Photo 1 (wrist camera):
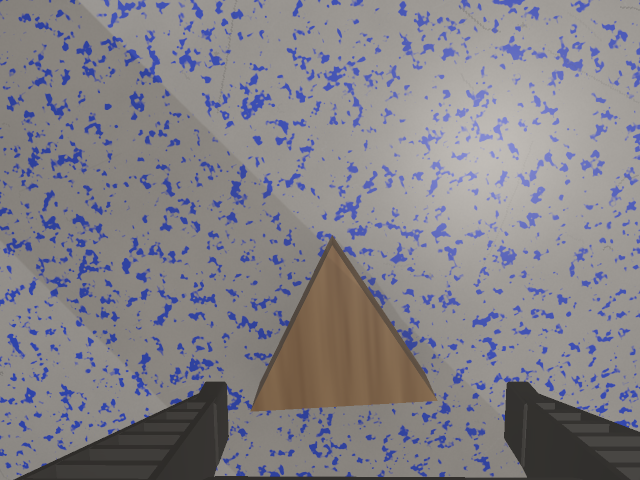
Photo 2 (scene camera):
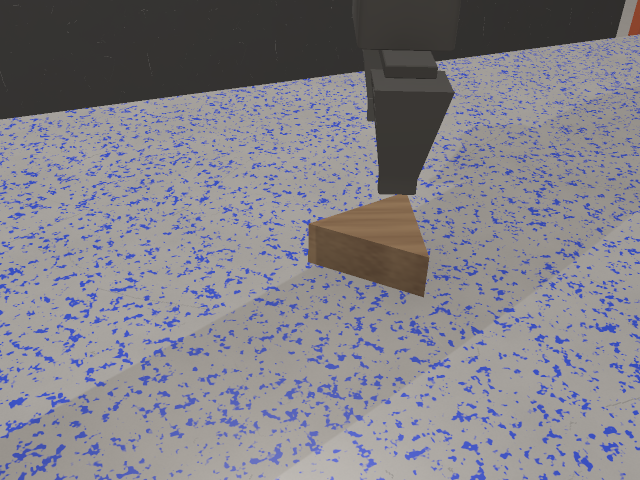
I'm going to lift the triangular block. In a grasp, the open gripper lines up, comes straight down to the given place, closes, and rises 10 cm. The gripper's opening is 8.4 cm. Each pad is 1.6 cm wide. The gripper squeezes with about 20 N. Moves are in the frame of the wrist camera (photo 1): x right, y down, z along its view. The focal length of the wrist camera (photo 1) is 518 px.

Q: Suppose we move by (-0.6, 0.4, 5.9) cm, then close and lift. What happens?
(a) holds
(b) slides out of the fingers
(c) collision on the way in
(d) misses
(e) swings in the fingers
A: a

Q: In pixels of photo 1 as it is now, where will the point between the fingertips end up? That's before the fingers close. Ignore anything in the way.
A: (339, 372)

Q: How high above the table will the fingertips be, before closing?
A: 1.2 cm
